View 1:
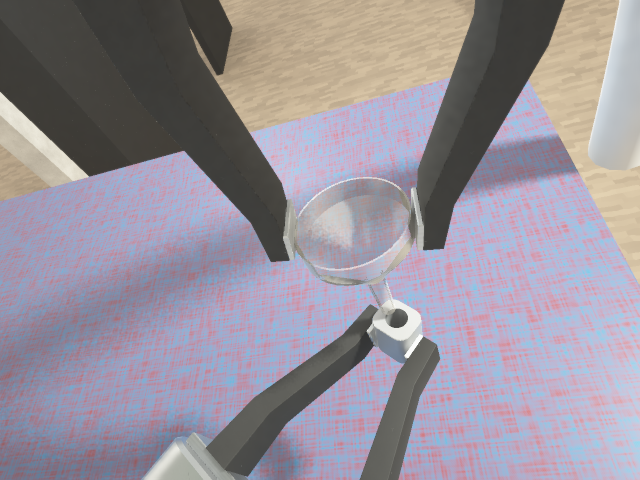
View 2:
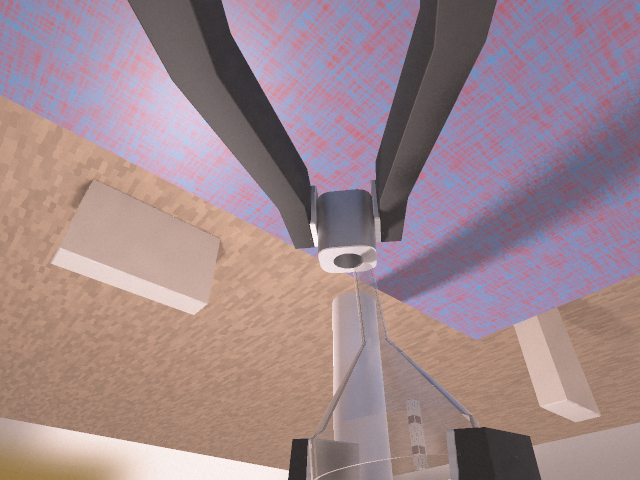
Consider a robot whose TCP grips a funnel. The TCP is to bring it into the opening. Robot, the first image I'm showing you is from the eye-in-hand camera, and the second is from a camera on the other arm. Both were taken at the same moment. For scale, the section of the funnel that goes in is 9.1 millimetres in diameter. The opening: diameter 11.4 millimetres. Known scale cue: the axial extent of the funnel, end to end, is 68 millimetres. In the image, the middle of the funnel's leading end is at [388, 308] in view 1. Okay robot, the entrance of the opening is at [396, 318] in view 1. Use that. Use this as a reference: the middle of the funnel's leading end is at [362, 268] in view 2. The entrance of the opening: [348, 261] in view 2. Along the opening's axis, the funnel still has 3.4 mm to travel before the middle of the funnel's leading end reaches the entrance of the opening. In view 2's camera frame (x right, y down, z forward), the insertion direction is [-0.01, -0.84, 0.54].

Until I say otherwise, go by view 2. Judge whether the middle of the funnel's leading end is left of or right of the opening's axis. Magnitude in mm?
Right, 5.2 mm

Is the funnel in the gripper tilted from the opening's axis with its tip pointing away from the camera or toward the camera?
Away

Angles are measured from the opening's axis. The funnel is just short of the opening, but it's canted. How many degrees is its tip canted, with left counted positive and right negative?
+5°

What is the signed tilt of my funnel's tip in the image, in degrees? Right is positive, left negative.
-5°

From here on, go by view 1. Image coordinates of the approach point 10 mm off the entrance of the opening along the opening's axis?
[394, 307]

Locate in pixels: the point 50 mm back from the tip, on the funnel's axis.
[362, 248]

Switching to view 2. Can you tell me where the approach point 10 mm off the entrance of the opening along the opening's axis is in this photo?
[349, 285]

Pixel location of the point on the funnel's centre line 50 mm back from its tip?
[387, 406]

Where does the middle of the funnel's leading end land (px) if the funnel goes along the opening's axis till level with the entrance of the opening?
[362, 261]

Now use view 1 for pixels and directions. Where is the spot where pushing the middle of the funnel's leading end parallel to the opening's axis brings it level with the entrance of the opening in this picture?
[389, 312]

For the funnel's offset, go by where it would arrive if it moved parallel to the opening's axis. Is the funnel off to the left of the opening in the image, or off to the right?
It's off to the left.
